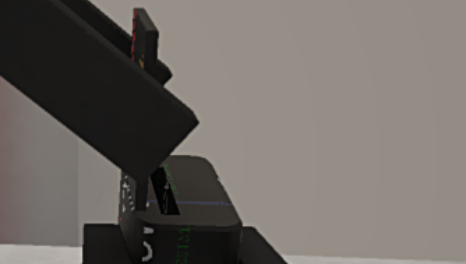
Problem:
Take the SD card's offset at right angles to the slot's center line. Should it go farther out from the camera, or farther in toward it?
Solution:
Farther out from the camera, 6.6 mm.

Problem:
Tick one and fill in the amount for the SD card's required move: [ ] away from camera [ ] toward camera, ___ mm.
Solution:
Away from camera, 6.6 mm

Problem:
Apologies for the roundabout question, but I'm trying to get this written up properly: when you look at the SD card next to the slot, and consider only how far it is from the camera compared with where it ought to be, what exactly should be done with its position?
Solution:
Move it farther from the camera

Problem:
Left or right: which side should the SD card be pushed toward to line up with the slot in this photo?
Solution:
right
